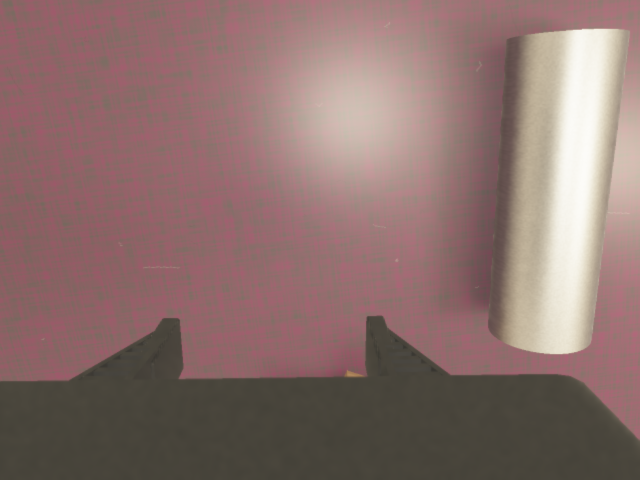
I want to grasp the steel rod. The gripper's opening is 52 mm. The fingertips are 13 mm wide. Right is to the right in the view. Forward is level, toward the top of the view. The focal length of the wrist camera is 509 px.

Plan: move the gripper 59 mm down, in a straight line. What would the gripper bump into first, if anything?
Nothing

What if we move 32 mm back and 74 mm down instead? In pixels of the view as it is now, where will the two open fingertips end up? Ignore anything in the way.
(227, 332) and (345, 330)

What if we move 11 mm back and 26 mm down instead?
(202, 337) and (355, 336)

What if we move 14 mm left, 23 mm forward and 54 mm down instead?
(173, 221) and (313, 220)
